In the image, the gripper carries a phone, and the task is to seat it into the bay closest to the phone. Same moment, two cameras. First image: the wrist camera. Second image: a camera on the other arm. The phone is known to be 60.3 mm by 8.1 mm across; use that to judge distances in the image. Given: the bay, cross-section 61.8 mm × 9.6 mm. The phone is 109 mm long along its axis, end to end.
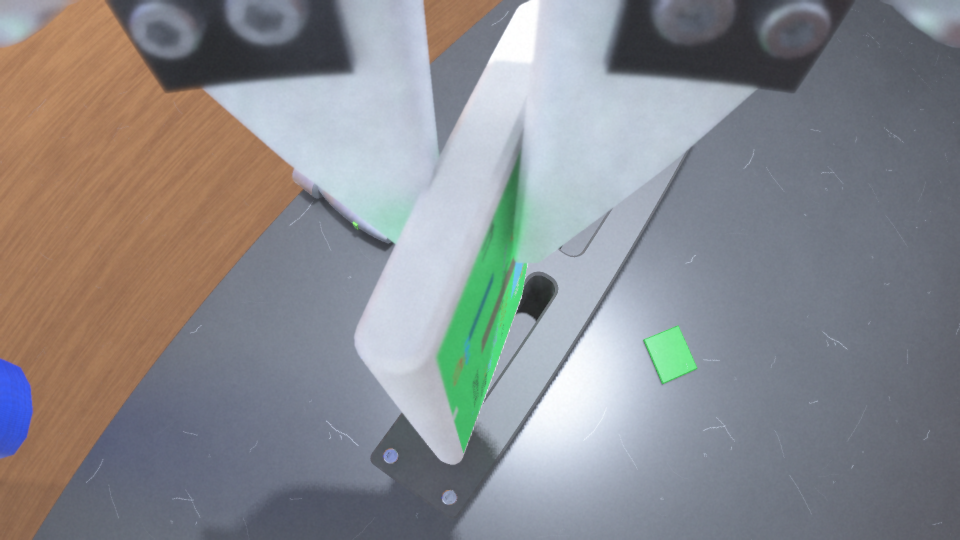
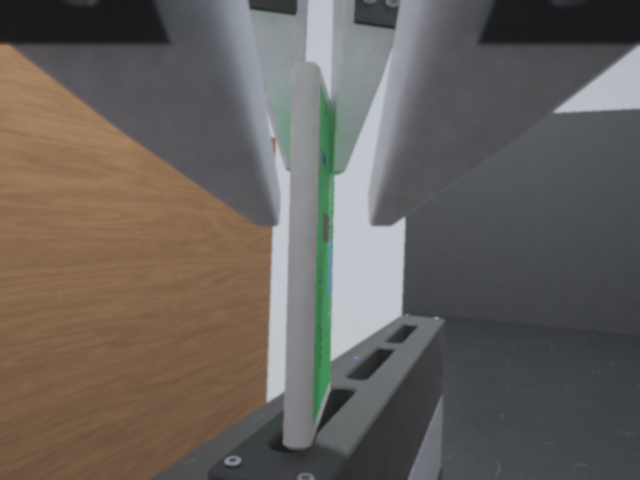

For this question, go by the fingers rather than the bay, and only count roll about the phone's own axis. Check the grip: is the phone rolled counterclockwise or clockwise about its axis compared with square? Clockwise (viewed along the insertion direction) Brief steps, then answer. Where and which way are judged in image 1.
Across its tip, its midline runs from (472, 367) to (490, 373)
Square in the fingers, that would run from (471, 370) to (491, 370)
So it's rolled about 20° clockwise
Answer: clockwise

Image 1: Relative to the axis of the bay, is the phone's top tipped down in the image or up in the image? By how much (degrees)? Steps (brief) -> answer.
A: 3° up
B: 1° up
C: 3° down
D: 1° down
Tip at (481, 370)
50 mm back along its center line: (481, 312)
If it were straight, that would be at (482, 324)
The difference has a component of 12.8 px up in the image
At about 4.42 px/mm, that's 12.8 / 4.42 = 2.9 mm
Its top leans asin(2.9 / 50) = 3° that way, so its tip points down in the image
Answer: A

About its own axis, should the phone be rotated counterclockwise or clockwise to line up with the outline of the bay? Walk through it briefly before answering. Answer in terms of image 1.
Across its tip, its midline runs from (472, 367) to (490, 373)
Matched to the bay, that would run from (473, 365) to (489, 376)
So it's rolled about 14° counterclockwise
Answer: clockwise

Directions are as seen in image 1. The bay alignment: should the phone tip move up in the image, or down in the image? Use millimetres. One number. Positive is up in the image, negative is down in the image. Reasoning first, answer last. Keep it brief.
Tip at (481, 370), bay at (495, 354)
Gap along the axis ≈ 1.7 mm
Pushed straight in, it lands at (481, 371)
Its miss has a component of 17.7 px down in the image
Scale that way ≈ 3.15 px/mm
Offset = 17.7 / 3.15 = 5.6 mm
Answer: 5.6
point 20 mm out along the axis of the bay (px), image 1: (497, 337)
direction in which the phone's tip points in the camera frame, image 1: [0.00, 0.43, 0.90]
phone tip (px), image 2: (310, 415)
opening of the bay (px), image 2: (318, 413)
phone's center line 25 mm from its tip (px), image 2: (312, 340)
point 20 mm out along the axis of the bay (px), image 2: (321, 356)
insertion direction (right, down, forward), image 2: [-0.04, 1.00, 0.01]
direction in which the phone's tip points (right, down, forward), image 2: [-0.02, 1.00, -0.04]
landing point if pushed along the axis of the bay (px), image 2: (310, 420)
